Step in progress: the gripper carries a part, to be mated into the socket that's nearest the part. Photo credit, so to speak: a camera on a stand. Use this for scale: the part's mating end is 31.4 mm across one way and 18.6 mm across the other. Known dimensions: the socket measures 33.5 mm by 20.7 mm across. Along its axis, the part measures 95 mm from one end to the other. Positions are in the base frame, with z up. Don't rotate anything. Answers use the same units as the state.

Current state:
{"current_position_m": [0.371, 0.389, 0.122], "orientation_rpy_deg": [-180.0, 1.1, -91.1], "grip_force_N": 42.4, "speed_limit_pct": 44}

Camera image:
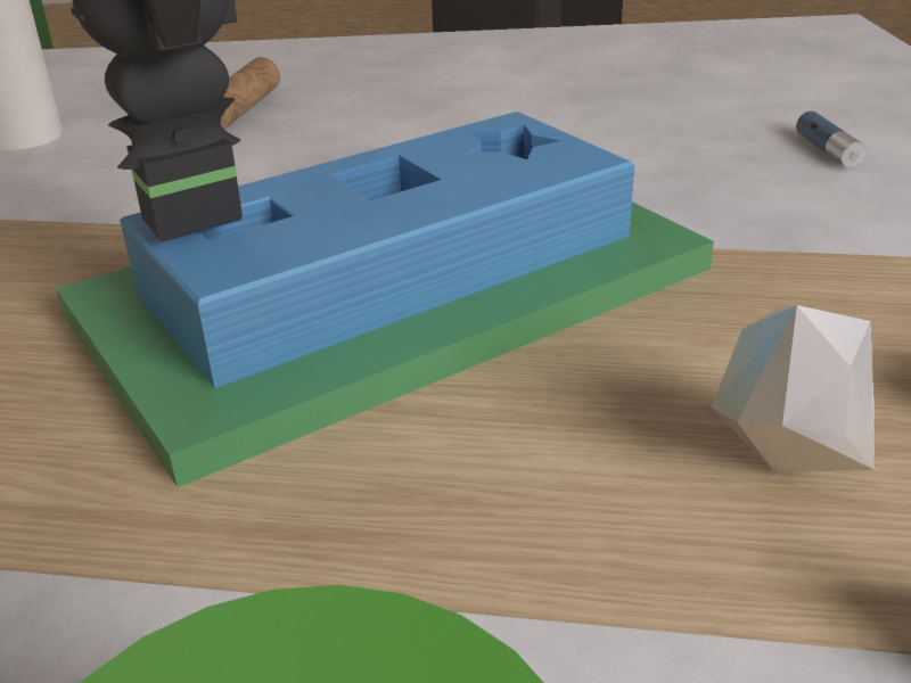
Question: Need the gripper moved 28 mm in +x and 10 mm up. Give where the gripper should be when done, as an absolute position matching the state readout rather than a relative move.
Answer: [0.399, 0.389, 0.132]
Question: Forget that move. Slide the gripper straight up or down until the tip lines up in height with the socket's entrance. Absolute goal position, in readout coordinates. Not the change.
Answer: [0.371, 0.389, 0.118]
